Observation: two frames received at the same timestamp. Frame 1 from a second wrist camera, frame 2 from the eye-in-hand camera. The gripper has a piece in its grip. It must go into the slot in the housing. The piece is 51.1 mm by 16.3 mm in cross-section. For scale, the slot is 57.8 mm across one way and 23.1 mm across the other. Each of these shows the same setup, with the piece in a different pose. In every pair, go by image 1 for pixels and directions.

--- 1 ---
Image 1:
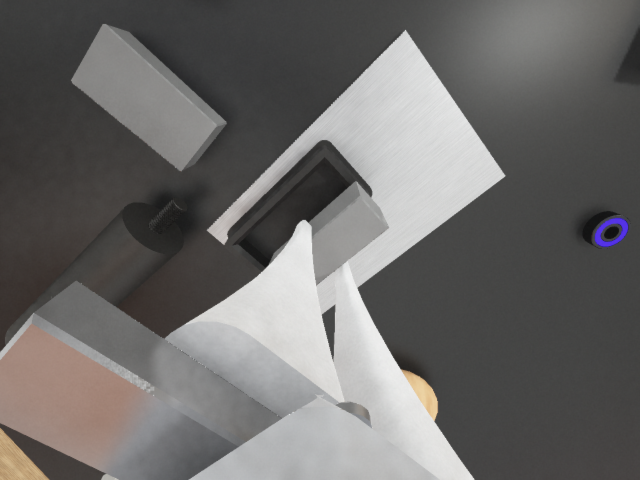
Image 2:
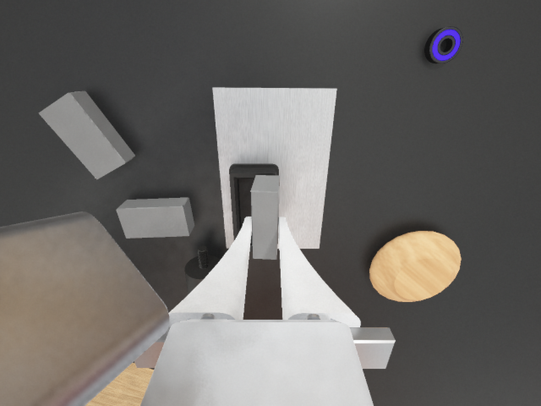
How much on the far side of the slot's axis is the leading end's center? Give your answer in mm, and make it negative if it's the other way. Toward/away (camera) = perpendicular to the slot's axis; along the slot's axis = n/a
0.8

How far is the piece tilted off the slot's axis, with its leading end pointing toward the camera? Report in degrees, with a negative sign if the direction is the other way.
-3

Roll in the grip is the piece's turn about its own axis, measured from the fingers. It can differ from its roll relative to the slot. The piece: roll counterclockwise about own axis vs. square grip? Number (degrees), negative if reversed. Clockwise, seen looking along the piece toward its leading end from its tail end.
0

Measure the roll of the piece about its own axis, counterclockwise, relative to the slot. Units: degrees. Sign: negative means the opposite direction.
0

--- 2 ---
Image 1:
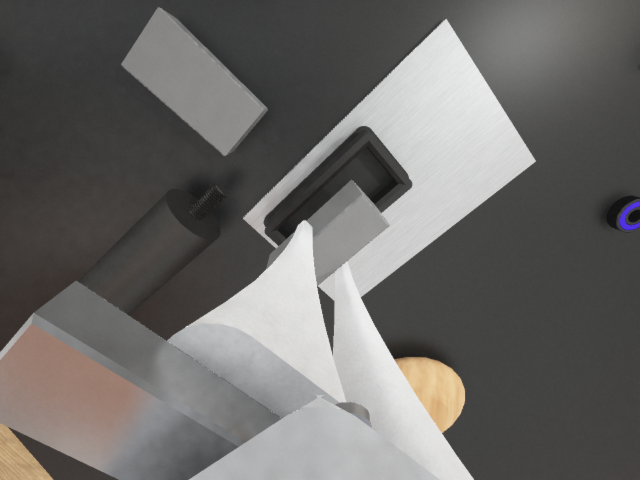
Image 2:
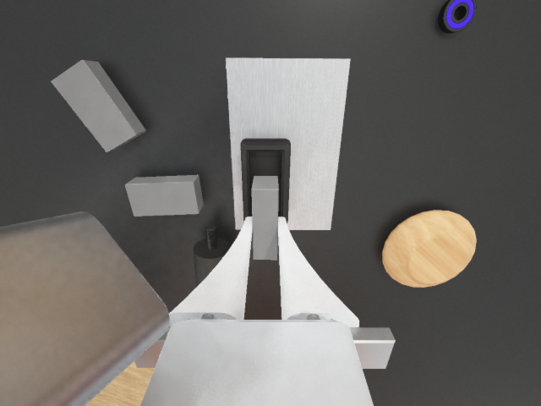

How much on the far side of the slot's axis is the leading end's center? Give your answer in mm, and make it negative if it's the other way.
6.1

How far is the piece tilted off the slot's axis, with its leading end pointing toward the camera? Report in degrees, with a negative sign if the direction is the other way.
-1

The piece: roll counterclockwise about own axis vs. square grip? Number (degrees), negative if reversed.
0

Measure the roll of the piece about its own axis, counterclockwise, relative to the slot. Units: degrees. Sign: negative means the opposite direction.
0

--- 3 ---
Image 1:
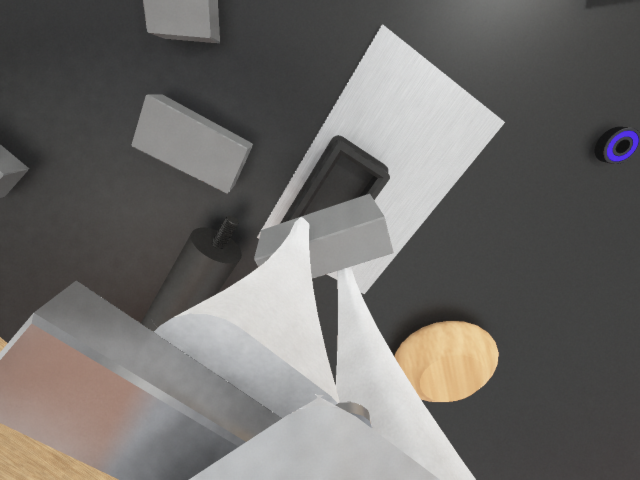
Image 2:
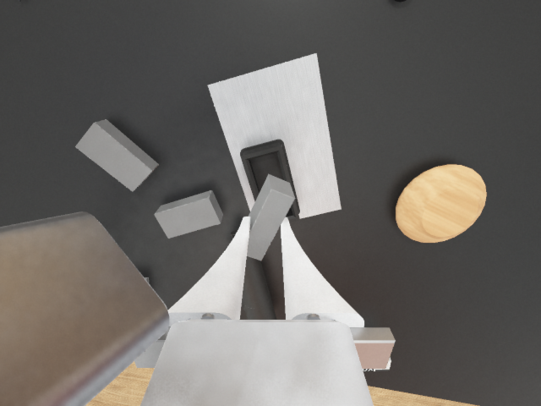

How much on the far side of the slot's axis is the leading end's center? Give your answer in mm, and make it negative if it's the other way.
-4.0

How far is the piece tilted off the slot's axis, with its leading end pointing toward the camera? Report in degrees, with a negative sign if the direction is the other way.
2

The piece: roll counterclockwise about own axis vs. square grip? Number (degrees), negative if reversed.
-25

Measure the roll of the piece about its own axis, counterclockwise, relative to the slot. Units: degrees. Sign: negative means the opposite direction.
-40

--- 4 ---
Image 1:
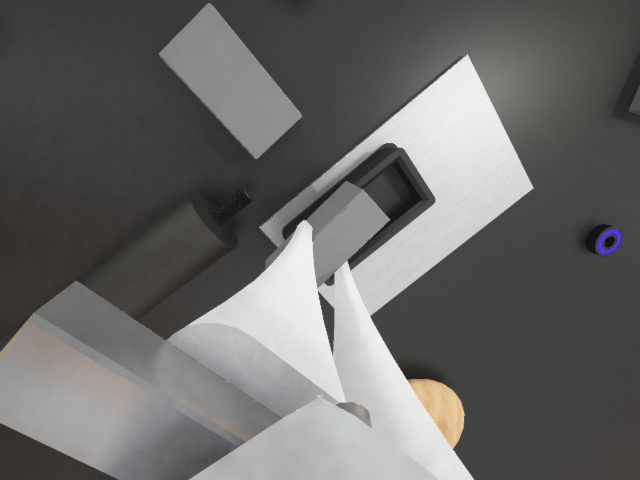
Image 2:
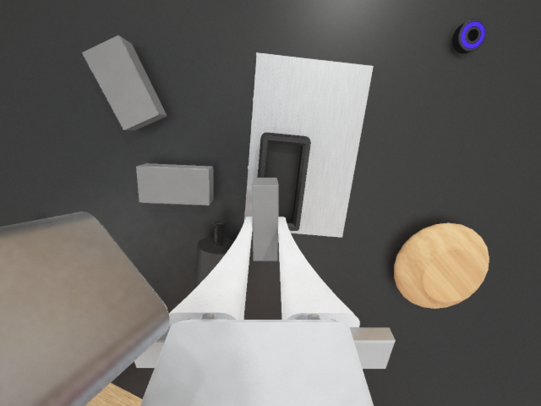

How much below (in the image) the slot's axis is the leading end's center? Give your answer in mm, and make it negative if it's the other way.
4.5

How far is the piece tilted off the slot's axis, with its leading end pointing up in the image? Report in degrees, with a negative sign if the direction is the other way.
0

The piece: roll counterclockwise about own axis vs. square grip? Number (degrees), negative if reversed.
0

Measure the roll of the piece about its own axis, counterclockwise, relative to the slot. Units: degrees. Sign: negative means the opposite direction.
5

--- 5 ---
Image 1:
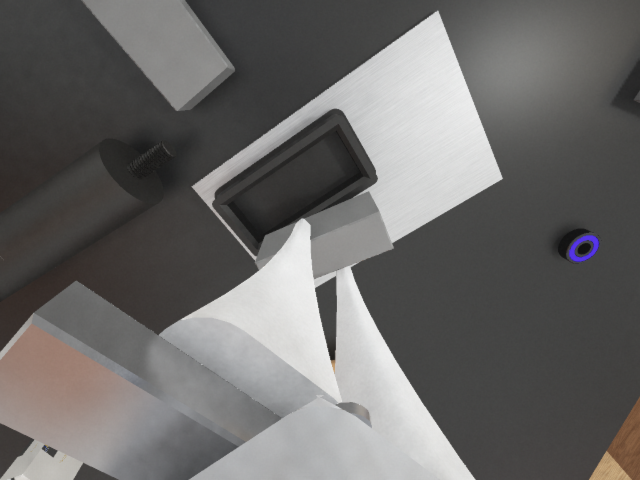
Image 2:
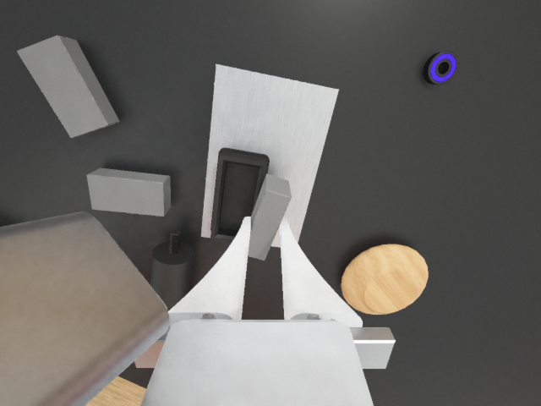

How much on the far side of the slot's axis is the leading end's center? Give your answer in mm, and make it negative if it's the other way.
17.8

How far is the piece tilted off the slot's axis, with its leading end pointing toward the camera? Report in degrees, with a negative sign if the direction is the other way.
0

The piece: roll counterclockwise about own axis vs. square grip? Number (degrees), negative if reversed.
-19

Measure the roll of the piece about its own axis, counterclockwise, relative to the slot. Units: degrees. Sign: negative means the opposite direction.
-9

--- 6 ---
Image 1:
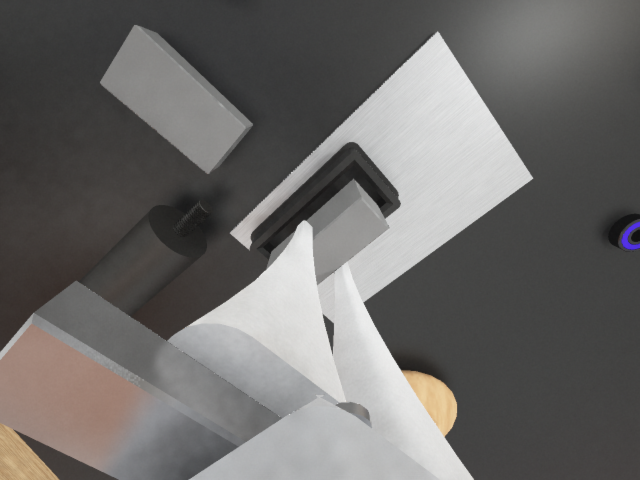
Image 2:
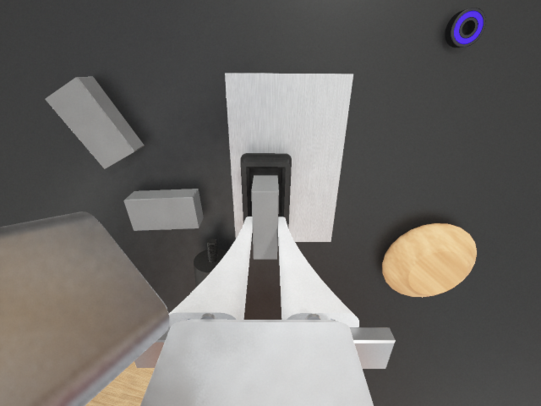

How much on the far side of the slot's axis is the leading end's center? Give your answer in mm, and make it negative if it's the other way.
0.0

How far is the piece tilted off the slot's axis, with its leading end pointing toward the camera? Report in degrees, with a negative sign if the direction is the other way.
0

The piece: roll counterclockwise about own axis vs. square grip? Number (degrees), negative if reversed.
0

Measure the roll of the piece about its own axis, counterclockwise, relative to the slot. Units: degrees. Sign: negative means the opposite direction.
0
